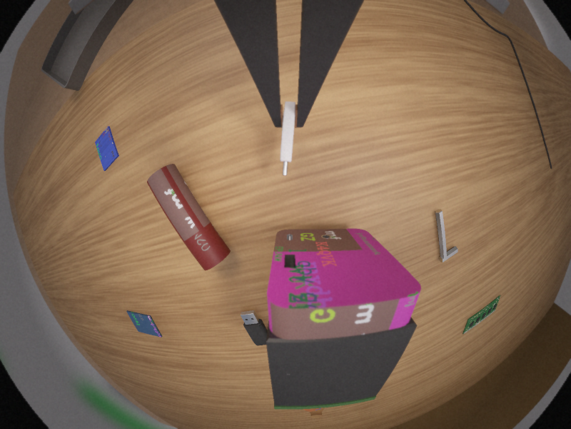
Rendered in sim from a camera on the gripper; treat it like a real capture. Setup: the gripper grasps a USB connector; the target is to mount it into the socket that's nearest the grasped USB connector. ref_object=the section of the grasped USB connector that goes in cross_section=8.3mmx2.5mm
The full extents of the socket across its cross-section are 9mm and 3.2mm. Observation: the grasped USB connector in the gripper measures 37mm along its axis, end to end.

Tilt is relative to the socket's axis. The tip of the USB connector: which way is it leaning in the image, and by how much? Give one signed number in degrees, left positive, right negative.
4°
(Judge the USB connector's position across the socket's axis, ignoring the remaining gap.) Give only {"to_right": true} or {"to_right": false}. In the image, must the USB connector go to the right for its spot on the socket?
{"to_right": true}
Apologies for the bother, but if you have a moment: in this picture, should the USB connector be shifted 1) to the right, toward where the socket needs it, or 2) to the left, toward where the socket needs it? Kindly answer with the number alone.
1
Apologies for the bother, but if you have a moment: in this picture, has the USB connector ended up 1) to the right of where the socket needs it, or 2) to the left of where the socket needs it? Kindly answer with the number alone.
2
